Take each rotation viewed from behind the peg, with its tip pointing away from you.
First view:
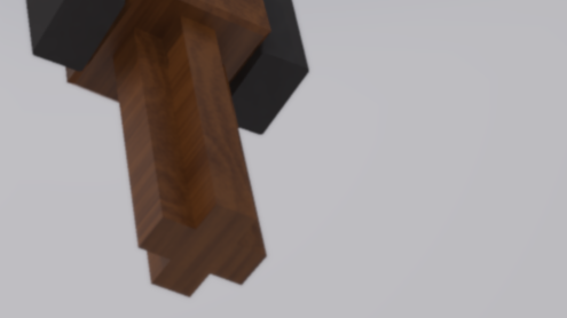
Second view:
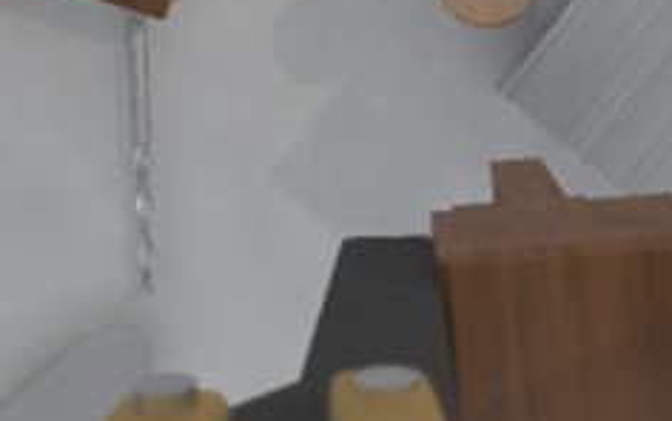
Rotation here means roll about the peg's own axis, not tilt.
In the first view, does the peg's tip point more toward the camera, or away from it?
toward

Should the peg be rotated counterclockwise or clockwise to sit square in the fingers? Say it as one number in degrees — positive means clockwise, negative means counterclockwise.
+3
